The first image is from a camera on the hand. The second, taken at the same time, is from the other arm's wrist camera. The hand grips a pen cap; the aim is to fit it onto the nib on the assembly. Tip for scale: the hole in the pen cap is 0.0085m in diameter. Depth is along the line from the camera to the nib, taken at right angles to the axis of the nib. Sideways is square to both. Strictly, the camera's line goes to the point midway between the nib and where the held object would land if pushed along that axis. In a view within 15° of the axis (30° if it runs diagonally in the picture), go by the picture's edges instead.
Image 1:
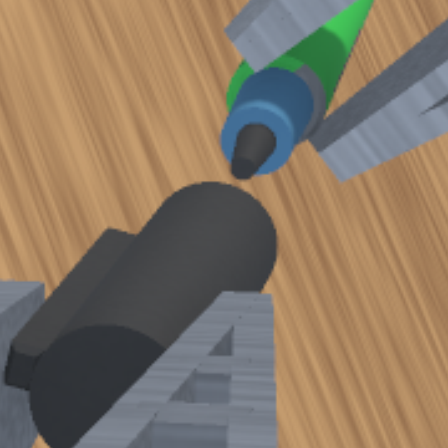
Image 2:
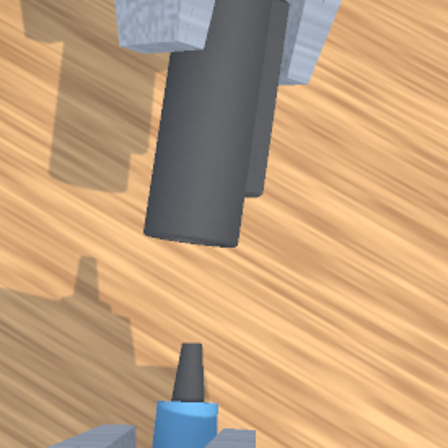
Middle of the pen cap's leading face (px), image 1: [214, 242]
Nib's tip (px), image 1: [242, 169]
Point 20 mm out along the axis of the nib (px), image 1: [195, 262]
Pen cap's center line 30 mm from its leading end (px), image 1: [120, 383]
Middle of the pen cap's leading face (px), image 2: [190, 241]
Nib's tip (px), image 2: [192, 343]
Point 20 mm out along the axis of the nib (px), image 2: [204, 177]
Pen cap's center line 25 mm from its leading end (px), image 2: [219, 40]
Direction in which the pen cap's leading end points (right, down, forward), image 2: [-0.12, 0.99, -0.11]
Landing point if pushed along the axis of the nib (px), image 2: [182, 343]
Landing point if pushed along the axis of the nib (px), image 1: [241, 187]

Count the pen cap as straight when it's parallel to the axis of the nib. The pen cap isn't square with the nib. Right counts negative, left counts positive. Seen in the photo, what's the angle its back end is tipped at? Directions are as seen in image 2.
-4°

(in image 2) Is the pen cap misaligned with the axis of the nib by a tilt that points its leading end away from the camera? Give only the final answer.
Yes

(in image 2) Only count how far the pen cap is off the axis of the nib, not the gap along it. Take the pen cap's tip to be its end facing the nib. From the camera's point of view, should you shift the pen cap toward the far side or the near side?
The near side
